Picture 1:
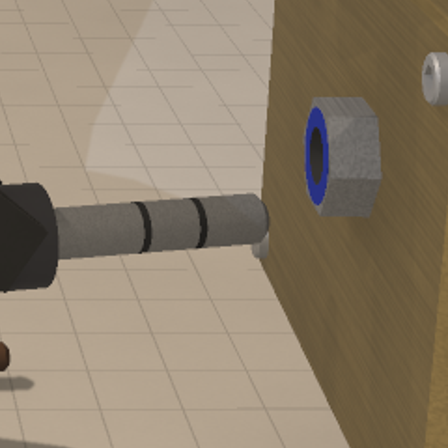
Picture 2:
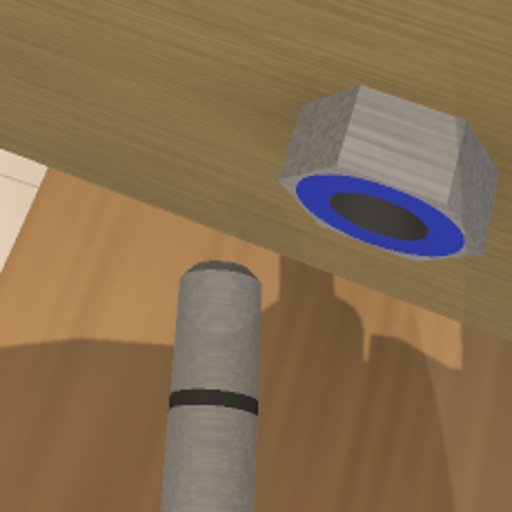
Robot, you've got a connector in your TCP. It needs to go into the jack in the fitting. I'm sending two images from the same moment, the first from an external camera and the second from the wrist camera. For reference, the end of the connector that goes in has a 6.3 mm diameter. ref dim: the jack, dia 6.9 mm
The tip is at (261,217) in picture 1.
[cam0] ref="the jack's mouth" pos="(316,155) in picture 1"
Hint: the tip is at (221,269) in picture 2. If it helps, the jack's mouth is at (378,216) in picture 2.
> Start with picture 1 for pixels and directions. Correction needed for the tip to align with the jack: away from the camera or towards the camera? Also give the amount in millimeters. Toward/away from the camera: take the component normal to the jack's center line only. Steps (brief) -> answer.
Picture 1: tip at (261,217), jack at (316,155)
Picture 2: tip at (221,269), jack at (378,216)
Let g be the gap along the axis, d the offset away from picture 1's camera, and s the offset downward in picture 1
s ≈ 7.7 mm
In picture 1 it looks 6.9 mm out along the axis: 0.97 g + 0.23 d = 6.9
In picture 2 it looks -10.3 mm across the axis (right is positive): -0.95 d + 0.33 s = -10.3
Solving: g = 3.9 mm, d = 13.5 mm
So: towards, 13.5 mm
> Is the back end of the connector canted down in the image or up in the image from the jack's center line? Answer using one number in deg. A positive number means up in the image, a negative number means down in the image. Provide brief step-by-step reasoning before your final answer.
Tip at (261,217)
20 mm back along its center line: (115,229)
If it were straight, that would be at (103,215)
The difference has a component of 13.2 px down in the image
At about 8.08 px/mm, that's 13.2 / 8.08 = 1.6 mm
Its back end leans asin(1.6 / 20) = 5° that way, so its tip points up in the image
So: -5
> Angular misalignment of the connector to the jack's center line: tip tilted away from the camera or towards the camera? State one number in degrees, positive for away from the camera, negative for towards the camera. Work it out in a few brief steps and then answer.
If it were straight, the connector would be seen about 78° from end-on
It's seen about 63° from end-on
Its back end leans 78 - 63 = 15° towards the camera, so its tip points away from the camera
So: 15
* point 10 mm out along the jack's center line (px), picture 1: (233,154)
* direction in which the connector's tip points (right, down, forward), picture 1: [0.96, -0.03, 0.27]
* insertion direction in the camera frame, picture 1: [1.00, 0.02, -0.01]
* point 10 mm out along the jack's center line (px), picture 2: (338,367)
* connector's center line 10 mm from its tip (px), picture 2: (212,414)
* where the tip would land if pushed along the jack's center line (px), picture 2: (238,222)
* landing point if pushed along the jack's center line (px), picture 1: (291,218)
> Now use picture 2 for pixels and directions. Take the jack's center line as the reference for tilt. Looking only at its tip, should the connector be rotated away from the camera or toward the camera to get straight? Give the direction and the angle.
Toward the camera, 2°
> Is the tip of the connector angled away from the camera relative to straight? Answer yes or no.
yes
